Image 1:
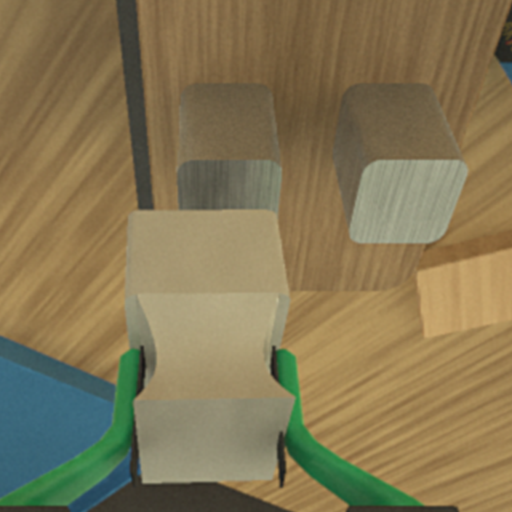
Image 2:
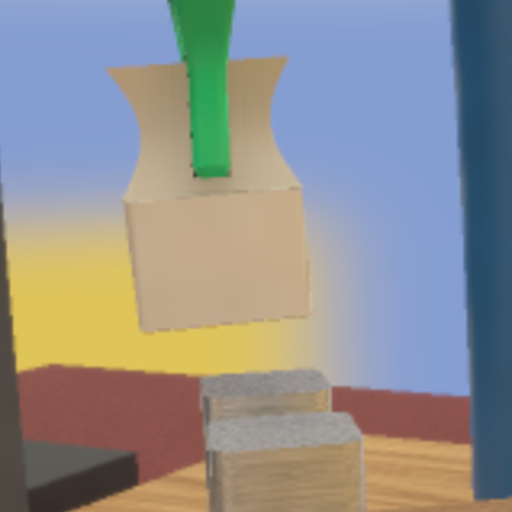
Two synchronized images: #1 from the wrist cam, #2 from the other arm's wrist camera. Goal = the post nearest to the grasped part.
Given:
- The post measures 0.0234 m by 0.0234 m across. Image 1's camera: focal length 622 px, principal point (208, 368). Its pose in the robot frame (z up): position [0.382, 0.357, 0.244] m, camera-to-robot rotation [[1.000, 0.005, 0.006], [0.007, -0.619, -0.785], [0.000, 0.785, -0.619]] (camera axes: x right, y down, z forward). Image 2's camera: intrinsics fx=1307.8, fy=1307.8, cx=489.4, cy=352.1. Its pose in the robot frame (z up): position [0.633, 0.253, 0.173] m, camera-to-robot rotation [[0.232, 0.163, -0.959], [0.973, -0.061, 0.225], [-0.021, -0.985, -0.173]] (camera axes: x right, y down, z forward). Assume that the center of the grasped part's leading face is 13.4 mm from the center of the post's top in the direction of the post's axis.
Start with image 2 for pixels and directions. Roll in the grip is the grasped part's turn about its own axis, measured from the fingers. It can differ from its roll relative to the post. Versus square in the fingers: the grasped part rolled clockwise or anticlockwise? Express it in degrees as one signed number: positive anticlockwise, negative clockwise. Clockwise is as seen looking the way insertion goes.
-2
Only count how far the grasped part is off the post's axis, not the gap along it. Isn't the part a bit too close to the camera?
No
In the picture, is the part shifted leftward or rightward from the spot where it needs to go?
It's shifted leftward.
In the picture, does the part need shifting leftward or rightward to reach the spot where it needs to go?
It needs shifting rightward.
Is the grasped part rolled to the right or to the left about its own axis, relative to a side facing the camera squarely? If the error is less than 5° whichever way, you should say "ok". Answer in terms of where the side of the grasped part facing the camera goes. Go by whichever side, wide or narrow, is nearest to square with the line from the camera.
ok
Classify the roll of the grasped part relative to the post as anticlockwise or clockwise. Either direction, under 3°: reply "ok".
ok
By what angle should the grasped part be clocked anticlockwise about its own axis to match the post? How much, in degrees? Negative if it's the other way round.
2
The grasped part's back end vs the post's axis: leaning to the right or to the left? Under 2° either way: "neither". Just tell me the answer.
Left
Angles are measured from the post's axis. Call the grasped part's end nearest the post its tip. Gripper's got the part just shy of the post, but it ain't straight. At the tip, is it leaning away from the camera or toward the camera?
Away
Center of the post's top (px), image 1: (228, 204)
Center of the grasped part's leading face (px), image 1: (200, 262)
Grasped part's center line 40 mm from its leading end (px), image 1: (209, 415)
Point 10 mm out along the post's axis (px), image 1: (229, 232)
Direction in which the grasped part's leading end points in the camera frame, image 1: [-0.05, -0.82, 0.57]
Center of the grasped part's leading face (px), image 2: (226, 309)
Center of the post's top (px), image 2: (264, 382)
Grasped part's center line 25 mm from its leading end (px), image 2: (211, 178)
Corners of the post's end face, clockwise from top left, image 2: (199, 375), (319, 367), (333, 390), (203, 399)
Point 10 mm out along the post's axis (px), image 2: (261, 330)
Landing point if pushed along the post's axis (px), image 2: (230, 378)
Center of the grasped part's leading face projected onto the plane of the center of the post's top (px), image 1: (201, 224)
